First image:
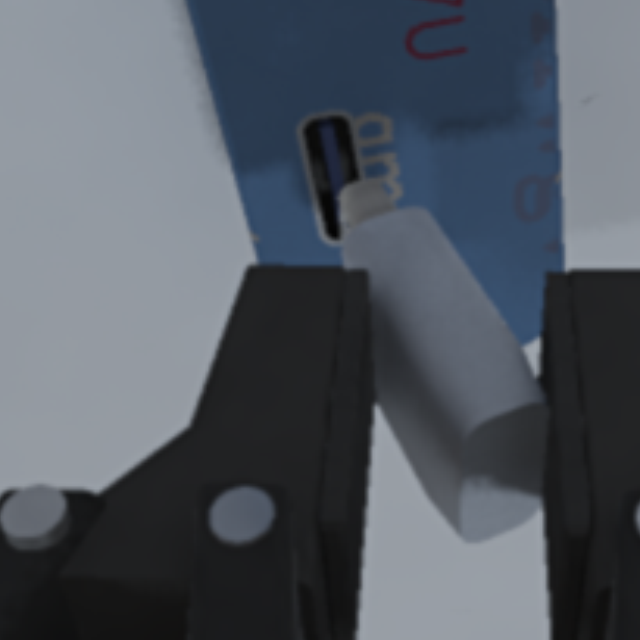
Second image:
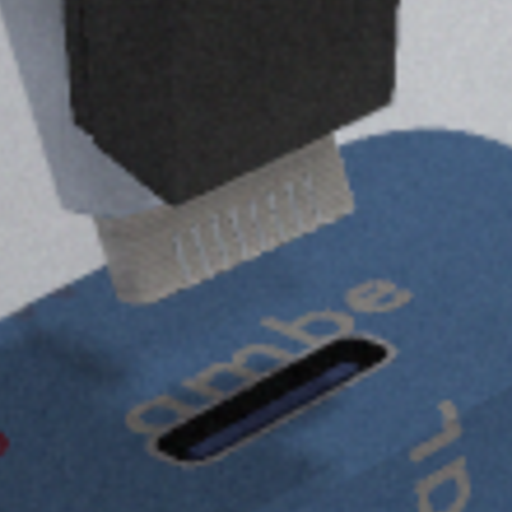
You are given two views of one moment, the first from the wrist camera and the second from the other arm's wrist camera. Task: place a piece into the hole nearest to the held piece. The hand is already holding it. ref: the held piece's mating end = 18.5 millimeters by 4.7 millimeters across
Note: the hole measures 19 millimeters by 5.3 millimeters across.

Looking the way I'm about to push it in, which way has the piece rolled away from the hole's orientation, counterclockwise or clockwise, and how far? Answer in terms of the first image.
Clockwise, 5°.
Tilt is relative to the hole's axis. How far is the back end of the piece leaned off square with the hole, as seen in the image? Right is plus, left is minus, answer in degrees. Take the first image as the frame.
15°
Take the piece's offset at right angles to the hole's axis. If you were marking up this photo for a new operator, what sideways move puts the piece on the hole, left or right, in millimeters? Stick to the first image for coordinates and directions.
Left, 1.4 mm
